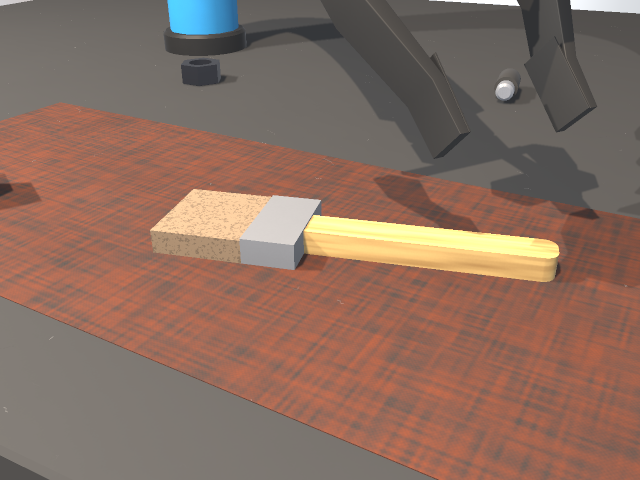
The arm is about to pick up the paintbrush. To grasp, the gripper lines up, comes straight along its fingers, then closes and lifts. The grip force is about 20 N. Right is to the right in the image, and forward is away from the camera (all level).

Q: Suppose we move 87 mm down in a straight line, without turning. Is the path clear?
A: No.
